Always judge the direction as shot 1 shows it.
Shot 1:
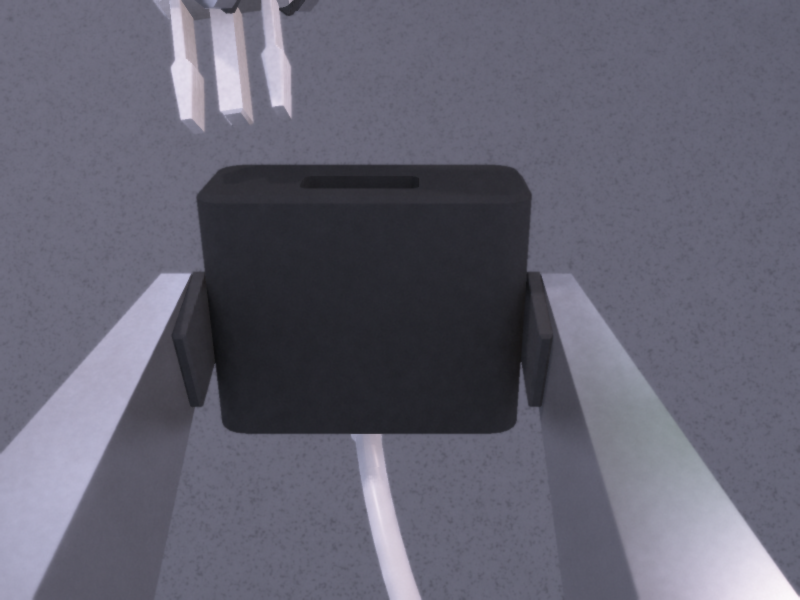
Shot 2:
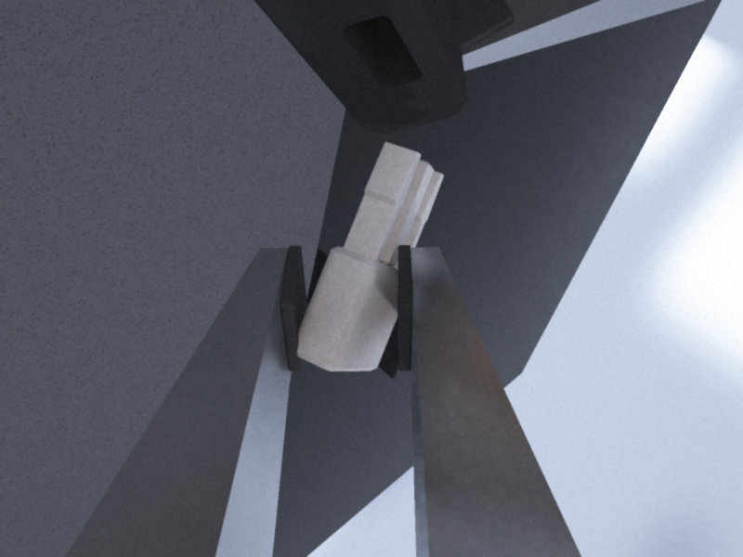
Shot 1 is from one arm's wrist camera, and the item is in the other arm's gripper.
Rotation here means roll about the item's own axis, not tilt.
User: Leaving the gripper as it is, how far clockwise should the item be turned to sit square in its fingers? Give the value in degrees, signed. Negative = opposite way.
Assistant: -21.8

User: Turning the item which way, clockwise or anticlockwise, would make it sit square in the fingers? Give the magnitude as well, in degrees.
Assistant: Anticlockwise, 21.8°
